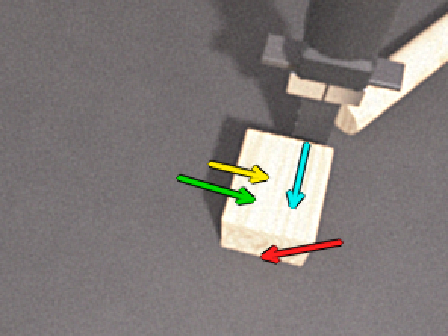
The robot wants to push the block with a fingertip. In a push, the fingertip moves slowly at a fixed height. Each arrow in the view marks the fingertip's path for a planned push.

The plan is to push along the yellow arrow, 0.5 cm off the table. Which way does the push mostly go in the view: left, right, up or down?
right

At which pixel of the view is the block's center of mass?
[275, 199]

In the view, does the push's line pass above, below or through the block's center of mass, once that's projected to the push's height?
Above it

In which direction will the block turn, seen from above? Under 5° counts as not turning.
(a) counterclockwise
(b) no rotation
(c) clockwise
c
